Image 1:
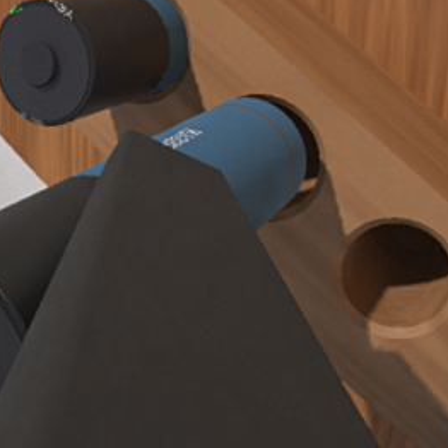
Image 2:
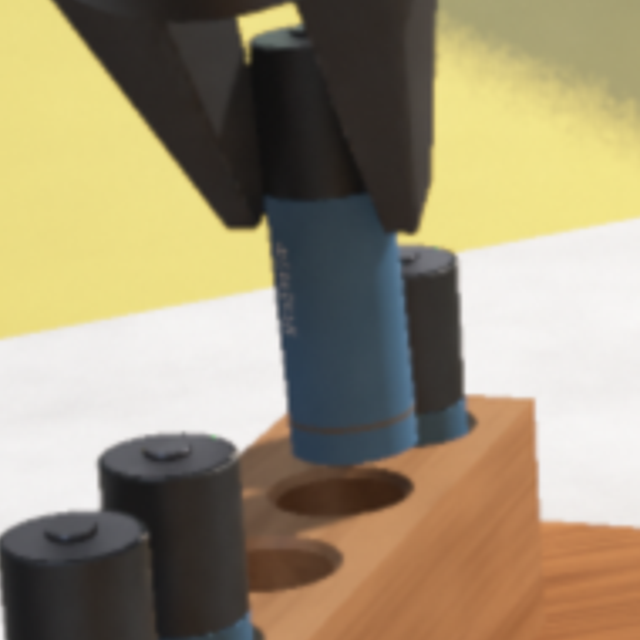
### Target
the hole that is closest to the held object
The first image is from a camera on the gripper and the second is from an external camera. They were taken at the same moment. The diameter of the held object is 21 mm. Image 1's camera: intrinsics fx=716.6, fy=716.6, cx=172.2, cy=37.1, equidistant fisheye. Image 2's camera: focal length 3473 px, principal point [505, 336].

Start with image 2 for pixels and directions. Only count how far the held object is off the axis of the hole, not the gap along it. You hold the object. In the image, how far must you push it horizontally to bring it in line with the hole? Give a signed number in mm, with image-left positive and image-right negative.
+2.8 mm

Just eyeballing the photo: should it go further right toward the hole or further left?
It should go further left.

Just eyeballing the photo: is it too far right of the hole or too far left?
It's too far right.

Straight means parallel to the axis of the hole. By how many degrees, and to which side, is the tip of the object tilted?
2.3° to the right

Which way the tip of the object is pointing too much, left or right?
It points too much to the right.

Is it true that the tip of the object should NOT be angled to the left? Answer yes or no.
no
